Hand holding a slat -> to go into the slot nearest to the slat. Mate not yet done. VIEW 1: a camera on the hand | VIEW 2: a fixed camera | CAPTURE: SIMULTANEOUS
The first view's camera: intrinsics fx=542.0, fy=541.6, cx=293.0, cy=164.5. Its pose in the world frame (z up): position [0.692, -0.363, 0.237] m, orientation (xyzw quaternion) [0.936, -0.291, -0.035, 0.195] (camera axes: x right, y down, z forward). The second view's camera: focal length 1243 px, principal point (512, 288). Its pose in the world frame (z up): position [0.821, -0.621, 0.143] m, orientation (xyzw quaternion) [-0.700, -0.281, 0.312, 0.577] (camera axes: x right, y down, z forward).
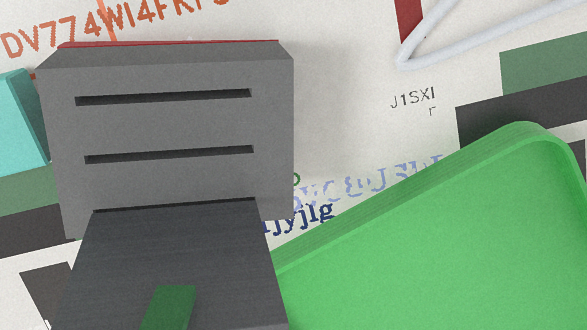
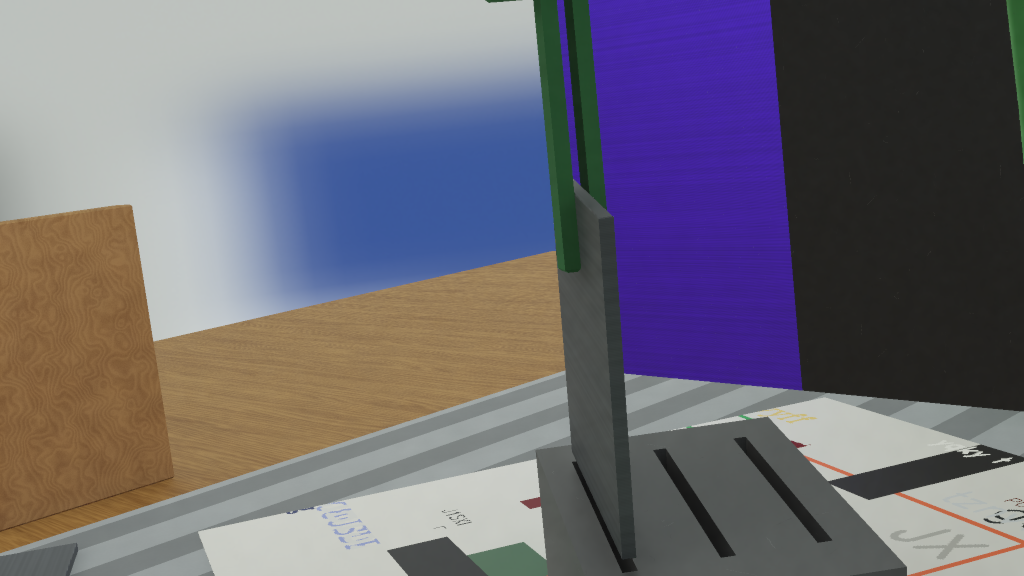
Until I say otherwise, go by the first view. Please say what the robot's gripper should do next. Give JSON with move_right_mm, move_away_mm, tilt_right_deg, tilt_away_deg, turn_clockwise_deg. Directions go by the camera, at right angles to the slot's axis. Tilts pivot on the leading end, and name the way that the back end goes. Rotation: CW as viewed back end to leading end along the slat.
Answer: {"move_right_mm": 0.1, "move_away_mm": 0.1, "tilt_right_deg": 0, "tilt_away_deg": 1, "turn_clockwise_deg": 0}
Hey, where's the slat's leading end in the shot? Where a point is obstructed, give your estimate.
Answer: (176, 210)
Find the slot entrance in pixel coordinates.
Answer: (176, 206)
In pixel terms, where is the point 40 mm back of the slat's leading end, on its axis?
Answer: (173, 265)
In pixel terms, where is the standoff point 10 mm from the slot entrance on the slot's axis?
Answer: (176, 218)
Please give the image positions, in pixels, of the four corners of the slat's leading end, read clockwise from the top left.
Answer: (91, 213), (255, 199), (255, 207), (93, 220)
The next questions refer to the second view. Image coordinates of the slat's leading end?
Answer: (601, 500)
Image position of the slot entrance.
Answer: (601, 510)
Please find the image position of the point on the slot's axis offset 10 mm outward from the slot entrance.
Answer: (598, 473)
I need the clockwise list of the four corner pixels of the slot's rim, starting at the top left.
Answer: (571, 461), (584, 460), (638, 570), (622, 573)
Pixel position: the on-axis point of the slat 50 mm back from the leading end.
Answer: (586, 302)
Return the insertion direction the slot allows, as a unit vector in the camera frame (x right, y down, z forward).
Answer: [0.10, 0.96, 0.27]
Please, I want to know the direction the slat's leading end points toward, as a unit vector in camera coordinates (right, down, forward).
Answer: [0.09, 0.96, 0.27]
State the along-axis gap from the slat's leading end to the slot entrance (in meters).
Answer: 0.003 m
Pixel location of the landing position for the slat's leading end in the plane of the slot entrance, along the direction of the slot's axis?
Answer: (601, 510)
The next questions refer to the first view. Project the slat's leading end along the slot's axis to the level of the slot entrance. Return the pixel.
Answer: (176, 206)
